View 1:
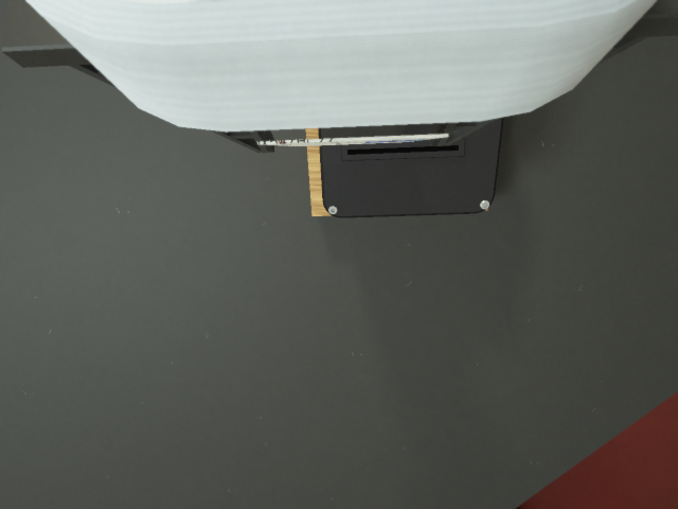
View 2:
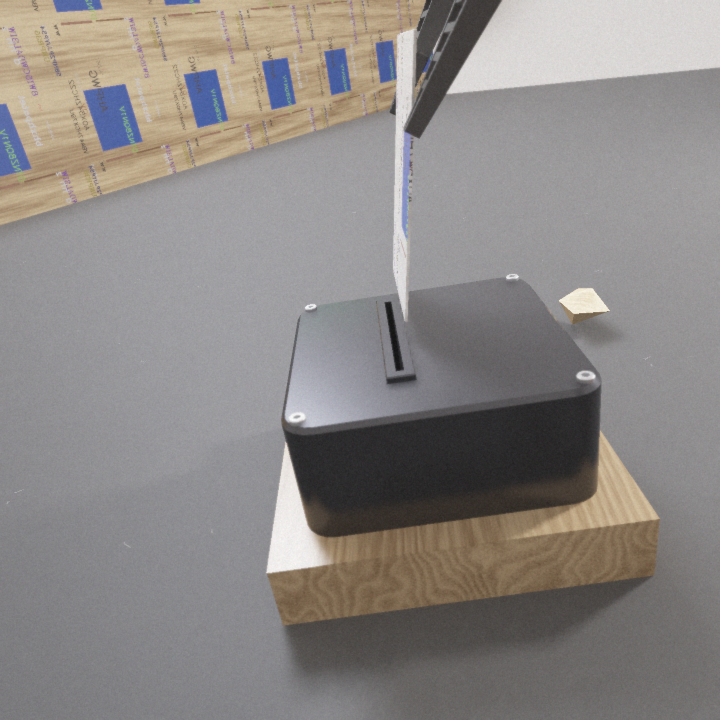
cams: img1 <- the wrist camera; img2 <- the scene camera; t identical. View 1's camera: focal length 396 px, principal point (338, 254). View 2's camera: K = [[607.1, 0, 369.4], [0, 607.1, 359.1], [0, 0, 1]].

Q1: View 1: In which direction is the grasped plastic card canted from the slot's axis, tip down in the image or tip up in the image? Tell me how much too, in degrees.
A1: Down, 8°
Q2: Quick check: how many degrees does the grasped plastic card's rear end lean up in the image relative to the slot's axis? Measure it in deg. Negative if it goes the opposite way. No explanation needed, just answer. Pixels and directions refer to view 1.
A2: 8
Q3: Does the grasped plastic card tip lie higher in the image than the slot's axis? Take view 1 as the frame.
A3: Yes
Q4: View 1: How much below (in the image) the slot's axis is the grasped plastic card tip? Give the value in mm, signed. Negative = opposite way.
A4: -3.7
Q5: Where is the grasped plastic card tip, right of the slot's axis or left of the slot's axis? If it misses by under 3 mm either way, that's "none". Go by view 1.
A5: Left
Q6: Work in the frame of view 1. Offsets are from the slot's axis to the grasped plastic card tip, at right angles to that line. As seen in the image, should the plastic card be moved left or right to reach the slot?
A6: Right
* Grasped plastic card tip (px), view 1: (352, 143)
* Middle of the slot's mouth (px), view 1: (402, 150)
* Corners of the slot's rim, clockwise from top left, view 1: (347, 149), (458, 145), (458, 150), (347, 154)
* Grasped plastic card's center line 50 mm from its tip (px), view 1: (352, 141)
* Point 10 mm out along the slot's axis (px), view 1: (405, 153)
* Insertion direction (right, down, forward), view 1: [0.02, -0.40, 0.92]
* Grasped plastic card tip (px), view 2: (399, 293)
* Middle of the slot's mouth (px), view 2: (393, 332)
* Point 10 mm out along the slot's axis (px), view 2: (389, 305)
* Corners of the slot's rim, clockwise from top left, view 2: (384, 302), (391, 301), (404, 370), (395, 371)
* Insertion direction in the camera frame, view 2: [0.14, 0.88, 0.46]
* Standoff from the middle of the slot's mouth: 3.7 mm
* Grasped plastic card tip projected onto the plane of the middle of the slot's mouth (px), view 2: (400, 302)
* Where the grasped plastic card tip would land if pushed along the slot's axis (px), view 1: (352, 142)
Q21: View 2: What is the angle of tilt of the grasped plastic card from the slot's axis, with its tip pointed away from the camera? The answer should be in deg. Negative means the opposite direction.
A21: 0
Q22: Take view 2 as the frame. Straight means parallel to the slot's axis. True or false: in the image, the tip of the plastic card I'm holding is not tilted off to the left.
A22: False
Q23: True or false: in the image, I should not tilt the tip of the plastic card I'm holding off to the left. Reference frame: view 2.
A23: True
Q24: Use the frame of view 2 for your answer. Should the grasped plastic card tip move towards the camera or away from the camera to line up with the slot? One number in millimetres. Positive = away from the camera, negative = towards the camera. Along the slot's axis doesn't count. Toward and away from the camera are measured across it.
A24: -25.4
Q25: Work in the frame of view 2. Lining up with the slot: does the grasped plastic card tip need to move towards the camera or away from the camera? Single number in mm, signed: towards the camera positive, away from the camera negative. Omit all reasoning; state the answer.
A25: 25.4
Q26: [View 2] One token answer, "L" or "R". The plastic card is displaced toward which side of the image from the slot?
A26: R
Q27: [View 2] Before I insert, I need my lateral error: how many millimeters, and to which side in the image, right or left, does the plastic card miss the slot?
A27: 4.1 mm, right
